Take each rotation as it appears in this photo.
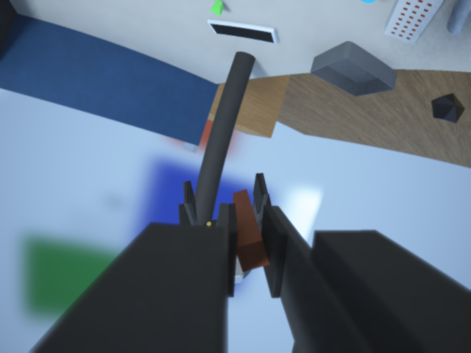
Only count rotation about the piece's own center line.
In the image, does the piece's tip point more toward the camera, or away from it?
away
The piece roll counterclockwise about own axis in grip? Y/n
yes
